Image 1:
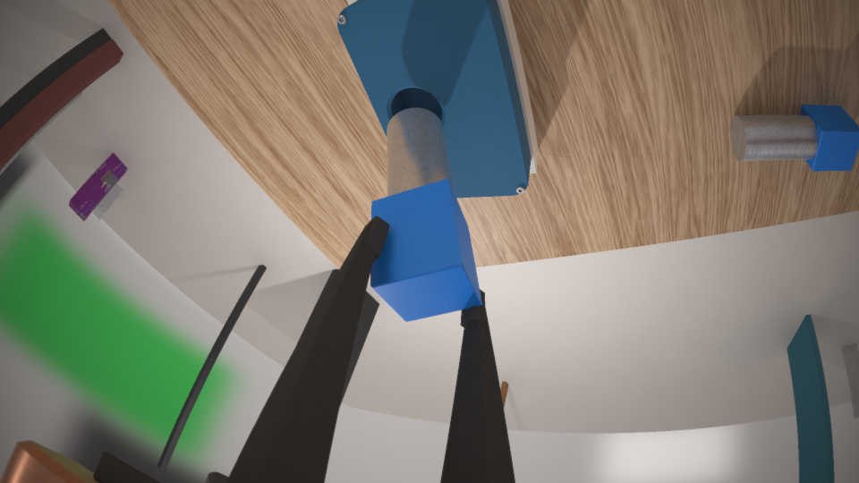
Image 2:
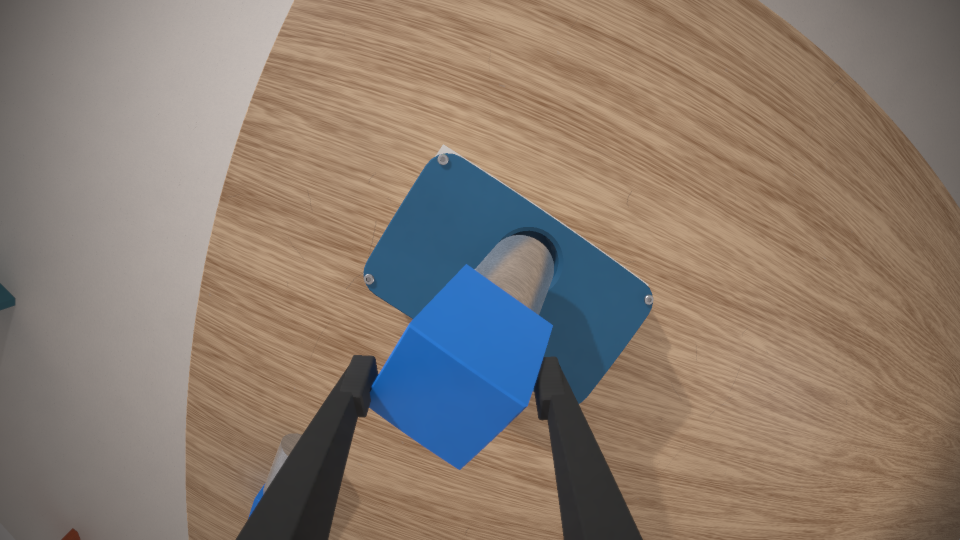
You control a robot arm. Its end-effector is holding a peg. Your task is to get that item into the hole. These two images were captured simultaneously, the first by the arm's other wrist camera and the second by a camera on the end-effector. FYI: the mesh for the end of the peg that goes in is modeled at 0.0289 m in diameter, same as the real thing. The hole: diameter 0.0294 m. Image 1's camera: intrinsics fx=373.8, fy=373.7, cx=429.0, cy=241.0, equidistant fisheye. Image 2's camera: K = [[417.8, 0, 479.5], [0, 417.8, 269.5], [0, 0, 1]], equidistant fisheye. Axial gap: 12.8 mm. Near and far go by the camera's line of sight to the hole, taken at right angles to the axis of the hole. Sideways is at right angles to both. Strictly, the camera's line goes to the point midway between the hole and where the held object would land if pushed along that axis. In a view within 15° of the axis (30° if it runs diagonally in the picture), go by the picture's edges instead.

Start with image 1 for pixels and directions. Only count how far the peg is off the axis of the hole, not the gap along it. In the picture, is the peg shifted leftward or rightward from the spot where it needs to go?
It's shifted rightward.

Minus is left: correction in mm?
-4.4 mm

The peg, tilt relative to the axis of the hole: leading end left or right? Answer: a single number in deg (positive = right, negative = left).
-19

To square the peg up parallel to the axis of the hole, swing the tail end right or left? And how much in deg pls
left, 19 deg

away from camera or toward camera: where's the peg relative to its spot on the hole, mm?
away from camera, 1.1 mm
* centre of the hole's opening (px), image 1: [415, 113]
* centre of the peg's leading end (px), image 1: [414, 130]
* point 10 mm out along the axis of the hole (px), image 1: [409, 122]
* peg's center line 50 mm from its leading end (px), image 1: [421, 200]
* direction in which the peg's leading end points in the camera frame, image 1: [-0.08, -0.80, 0.60]
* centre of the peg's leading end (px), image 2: [521, 267]
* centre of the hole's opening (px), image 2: [528, 262]
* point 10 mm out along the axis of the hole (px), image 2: [530, 266]
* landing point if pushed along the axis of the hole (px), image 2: [518, 262]
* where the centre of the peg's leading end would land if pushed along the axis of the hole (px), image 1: [421, 118]
